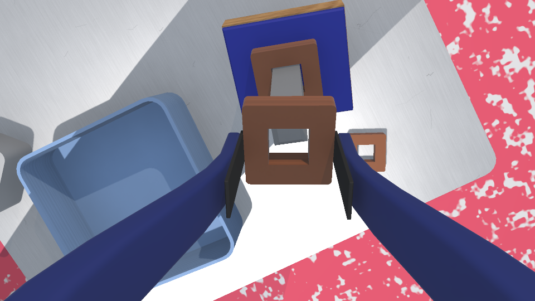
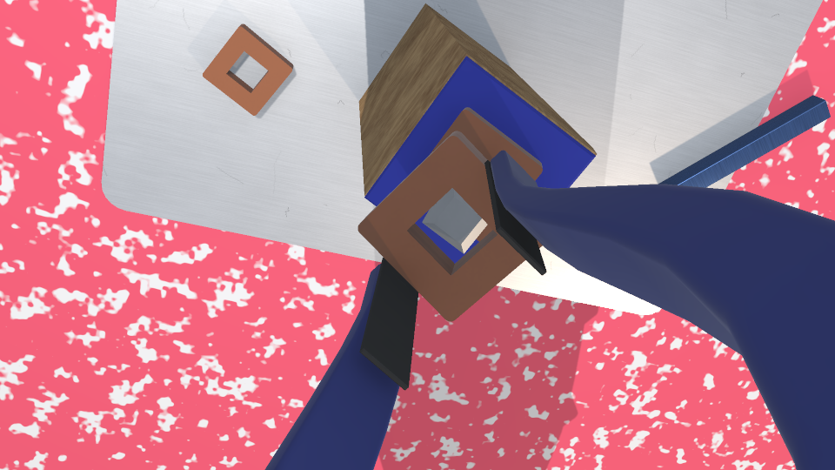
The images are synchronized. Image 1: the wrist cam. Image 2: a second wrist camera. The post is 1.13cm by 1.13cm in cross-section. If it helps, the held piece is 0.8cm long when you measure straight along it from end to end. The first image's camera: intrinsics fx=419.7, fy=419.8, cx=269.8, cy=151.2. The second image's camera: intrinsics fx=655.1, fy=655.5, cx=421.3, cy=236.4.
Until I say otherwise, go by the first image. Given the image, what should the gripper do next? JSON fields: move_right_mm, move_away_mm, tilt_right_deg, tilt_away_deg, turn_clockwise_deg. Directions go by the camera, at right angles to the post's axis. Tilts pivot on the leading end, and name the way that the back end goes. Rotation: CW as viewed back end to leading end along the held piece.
{"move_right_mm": 0.0, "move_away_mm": -0.3, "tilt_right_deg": 0, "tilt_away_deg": 0, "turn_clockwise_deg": -9}
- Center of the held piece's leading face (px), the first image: (288, 135)
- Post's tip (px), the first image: (288, 131)
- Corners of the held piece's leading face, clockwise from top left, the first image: (243, 95), (334, 95), (329, 171), (247, 171)
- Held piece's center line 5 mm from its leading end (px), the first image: (288, 143)
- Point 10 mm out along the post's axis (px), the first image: (288, 146)
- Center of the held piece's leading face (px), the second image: (455, 222)
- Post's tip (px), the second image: (457, 220)
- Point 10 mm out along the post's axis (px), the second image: (452, 233)
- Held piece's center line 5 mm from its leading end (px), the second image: (453, 229)
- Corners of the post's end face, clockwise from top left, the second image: (454, 196), (482, 217), (461, 244), (433, 223)
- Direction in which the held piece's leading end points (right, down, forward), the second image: [0.15, -0.28, 0.95]
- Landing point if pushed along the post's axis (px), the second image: (456, 219)
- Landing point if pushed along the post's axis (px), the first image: (288, 132)
